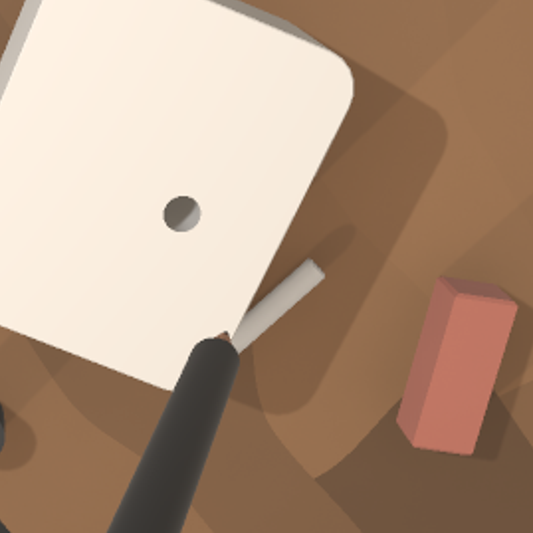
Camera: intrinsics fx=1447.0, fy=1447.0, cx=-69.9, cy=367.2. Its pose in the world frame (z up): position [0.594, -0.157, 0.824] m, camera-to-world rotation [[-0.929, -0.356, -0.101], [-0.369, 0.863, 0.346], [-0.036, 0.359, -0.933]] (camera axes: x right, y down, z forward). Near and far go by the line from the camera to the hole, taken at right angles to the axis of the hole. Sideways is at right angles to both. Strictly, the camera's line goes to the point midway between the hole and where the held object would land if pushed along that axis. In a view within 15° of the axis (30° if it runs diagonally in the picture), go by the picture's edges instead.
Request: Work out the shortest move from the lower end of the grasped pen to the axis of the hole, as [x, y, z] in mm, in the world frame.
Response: [-4.6, 1.4, 0.0]

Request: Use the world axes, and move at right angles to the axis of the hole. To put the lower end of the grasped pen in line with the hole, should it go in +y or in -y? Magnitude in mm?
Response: 1 mm +y

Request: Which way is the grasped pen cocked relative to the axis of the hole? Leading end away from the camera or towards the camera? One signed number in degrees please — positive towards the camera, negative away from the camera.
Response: -10

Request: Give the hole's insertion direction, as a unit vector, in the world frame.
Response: [0.00, 0.00, -1.00]

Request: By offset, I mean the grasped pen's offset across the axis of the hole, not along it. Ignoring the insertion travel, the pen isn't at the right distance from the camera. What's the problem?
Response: It's too close to the camera.

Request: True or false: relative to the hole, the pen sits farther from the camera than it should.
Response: False

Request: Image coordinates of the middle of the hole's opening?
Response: (182, 214)

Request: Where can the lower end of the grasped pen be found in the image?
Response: (225, 333)

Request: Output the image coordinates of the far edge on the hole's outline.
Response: (189, 230)

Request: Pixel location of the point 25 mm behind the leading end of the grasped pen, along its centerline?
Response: (205, 384)

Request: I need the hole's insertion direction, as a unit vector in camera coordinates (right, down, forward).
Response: [0.04, -0.36, 0.93]

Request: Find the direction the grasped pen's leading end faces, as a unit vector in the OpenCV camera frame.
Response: [0.30, -0.30, 0.91]

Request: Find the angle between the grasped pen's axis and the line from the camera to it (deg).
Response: 17

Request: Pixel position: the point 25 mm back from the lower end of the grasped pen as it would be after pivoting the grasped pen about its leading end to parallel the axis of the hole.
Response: (254, 395)

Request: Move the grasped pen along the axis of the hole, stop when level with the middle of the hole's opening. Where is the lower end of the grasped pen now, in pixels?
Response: (164, 200)

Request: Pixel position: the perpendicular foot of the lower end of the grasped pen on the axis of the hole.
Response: (249, 351)
